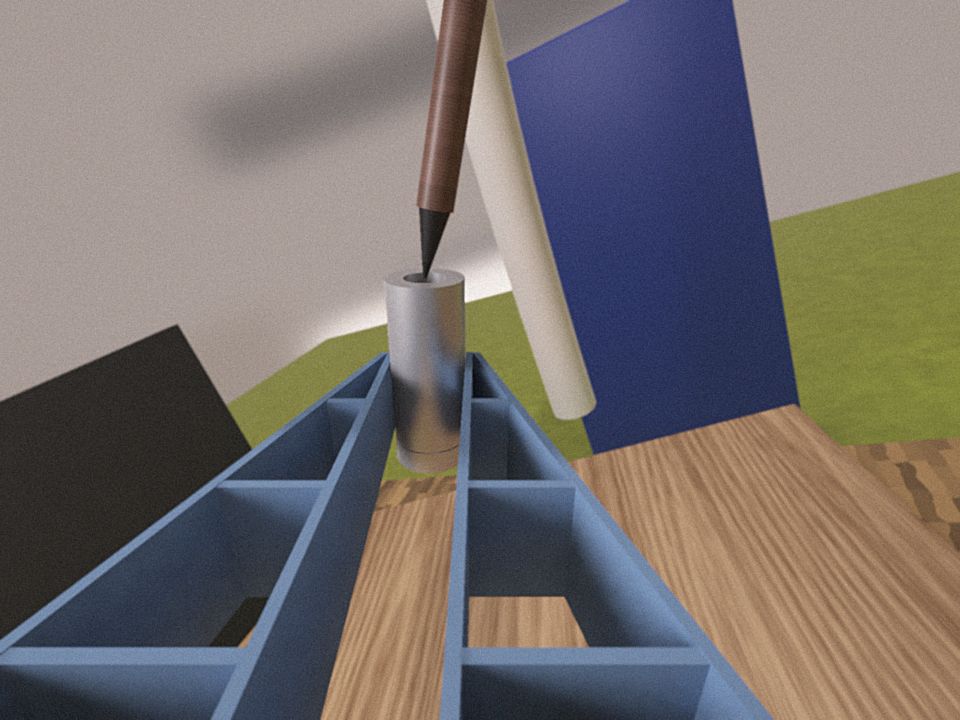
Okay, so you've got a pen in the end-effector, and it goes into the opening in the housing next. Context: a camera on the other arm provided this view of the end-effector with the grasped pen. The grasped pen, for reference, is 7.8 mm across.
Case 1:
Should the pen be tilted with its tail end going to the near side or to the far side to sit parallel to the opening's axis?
Near side
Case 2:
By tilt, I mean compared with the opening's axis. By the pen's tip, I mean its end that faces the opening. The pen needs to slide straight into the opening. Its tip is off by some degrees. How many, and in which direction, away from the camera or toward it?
2 degrees, toward the camera.
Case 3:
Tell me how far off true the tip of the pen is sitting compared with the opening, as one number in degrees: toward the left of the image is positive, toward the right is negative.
11°
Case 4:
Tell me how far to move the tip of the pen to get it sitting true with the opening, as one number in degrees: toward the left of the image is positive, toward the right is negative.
-11°
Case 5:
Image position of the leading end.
(424, 278)
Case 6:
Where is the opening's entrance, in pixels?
(424, 277)
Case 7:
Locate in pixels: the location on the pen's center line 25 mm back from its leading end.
(442, 156)
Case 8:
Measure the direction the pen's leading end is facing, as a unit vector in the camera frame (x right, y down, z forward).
[-0.18, 0.92, 0.35]
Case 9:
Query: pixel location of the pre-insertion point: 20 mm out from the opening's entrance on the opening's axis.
(420, 181)
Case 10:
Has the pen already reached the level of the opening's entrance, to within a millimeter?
Yes
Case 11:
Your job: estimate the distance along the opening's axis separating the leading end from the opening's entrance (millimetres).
0.2
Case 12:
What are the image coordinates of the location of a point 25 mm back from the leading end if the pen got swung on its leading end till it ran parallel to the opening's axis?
(419, 153)
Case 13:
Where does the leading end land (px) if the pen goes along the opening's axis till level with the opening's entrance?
(424, 279)
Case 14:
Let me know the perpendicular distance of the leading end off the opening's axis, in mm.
1.3
